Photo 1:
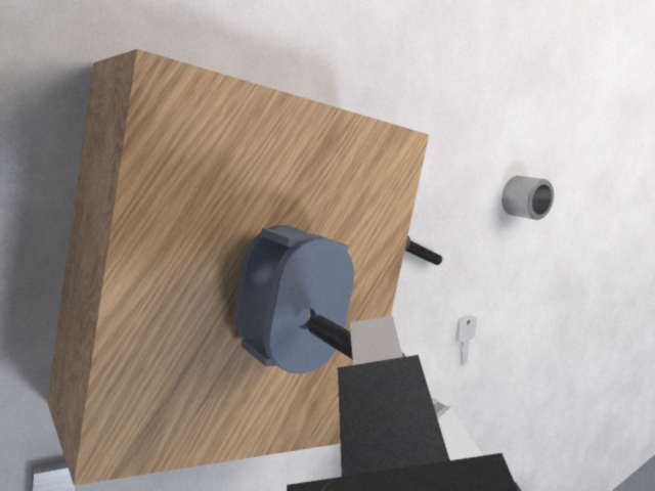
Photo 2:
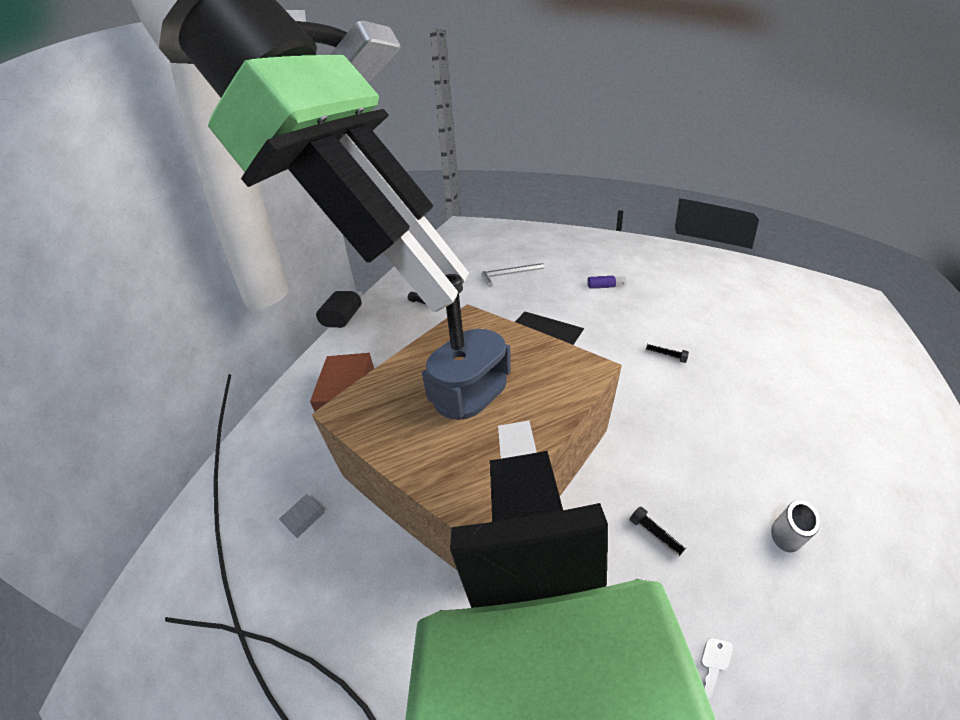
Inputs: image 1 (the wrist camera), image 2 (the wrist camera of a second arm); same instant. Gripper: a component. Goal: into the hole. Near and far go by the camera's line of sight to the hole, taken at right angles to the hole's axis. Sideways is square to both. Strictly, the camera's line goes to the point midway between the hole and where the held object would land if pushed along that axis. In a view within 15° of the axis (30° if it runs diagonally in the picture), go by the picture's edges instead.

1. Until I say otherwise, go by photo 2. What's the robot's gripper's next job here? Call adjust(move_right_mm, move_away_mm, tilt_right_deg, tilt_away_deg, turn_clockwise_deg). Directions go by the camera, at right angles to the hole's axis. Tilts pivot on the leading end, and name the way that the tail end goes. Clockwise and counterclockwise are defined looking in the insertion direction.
adjust(0.0, 0.0, 0, 0, 0)
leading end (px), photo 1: [316, 324]
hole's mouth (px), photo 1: [306, 318]
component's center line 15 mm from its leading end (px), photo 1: [339, 338]
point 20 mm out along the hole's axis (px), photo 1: [337, 336]
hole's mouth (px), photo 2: [458, 355]
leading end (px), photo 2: [457, 346]
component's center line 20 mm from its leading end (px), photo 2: [454, 317]
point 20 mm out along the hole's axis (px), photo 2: [455, 327]
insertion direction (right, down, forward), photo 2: [0.06, 0.77, 0.63]
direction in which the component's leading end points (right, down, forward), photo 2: [0.06, 0.77, 0.63]
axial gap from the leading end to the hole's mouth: 6.6 mm
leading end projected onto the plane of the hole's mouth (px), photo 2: [458, 355]
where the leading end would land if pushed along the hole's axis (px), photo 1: [306, 318]
